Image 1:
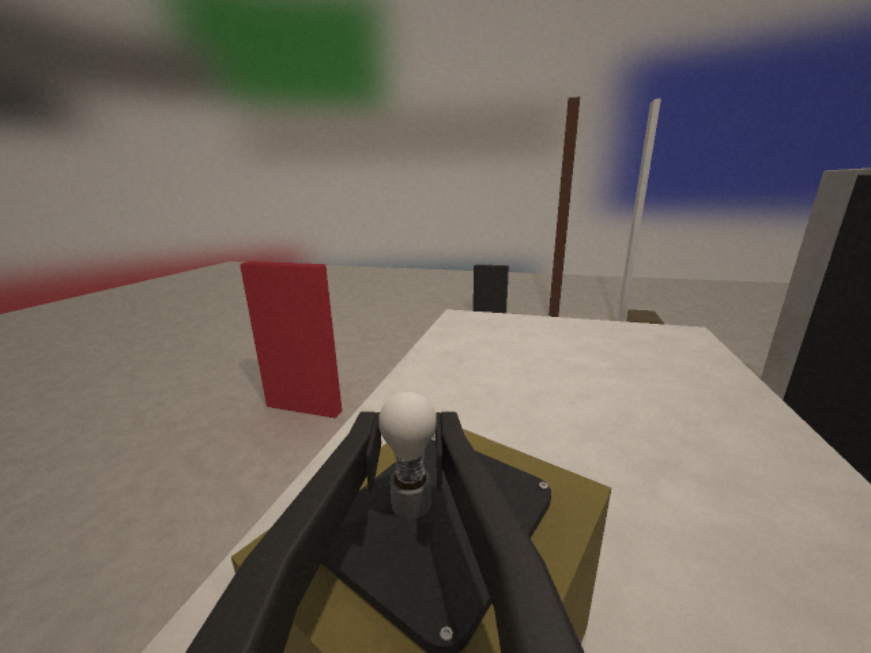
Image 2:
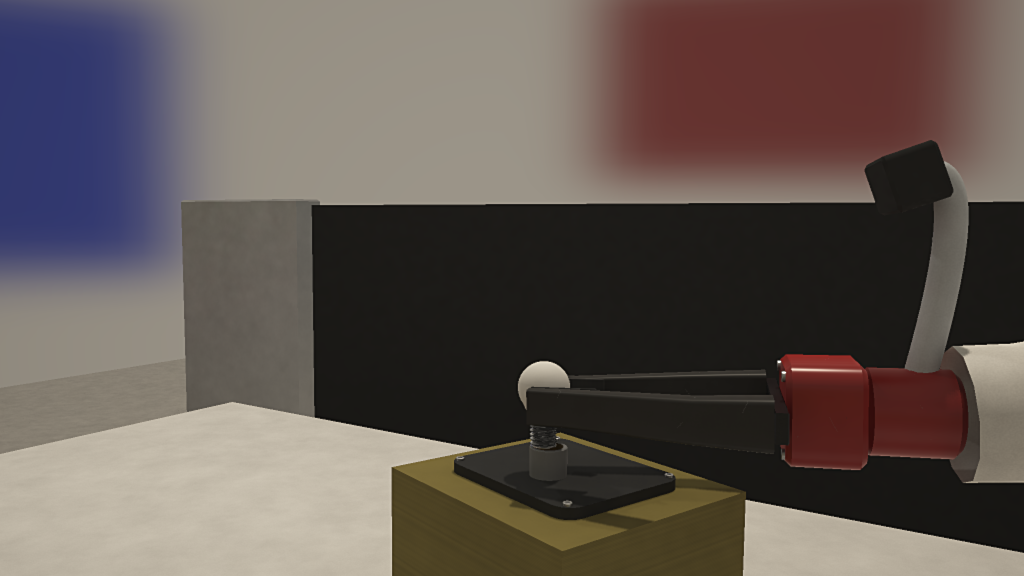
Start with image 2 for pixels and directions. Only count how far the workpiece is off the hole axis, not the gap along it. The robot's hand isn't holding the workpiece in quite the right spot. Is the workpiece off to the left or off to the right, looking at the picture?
It's off to the left.
